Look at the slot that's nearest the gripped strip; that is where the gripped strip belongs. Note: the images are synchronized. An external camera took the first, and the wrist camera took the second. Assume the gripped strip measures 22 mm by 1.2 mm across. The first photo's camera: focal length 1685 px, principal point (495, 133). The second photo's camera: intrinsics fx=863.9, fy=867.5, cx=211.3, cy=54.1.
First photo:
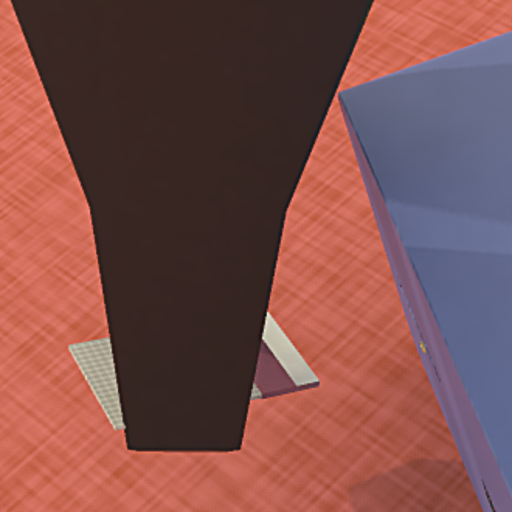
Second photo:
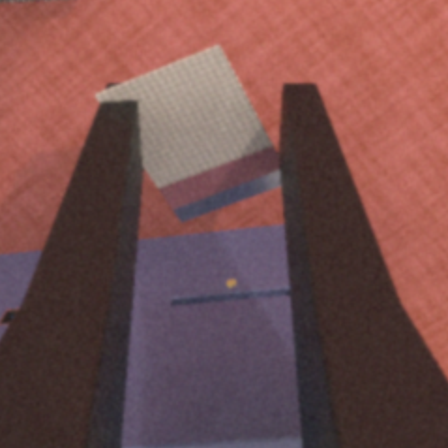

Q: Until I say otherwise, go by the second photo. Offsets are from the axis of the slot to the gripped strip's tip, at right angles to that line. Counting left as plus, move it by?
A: 4.8 mm
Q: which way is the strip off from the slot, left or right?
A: right
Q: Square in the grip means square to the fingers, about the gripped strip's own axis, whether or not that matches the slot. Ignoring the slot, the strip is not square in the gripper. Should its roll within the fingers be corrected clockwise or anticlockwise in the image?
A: Clockwise
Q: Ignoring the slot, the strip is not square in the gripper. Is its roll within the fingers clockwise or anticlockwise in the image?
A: Anticlockwise
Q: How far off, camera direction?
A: 2.7 mm too close to the camera.
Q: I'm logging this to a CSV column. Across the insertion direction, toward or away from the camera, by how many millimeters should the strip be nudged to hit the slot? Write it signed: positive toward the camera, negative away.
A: -2.7
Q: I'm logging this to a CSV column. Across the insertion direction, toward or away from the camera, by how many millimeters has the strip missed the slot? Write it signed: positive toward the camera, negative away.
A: 2.7
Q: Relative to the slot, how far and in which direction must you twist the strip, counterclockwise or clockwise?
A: Twist it 7° clockwise.
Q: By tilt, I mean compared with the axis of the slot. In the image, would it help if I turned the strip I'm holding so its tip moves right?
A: No
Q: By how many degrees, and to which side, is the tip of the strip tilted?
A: 15° to the right
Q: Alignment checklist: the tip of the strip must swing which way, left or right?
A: left
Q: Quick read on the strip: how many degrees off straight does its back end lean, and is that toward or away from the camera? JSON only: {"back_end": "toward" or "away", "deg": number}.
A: {"back_end": "toward", "deg": 21}
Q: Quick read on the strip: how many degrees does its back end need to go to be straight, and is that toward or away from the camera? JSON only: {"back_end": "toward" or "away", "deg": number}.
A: {"back_end": "away", "deg": 21}
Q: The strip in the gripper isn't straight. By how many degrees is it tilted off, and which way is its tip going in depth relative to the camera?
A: 21°, tip away from the camera
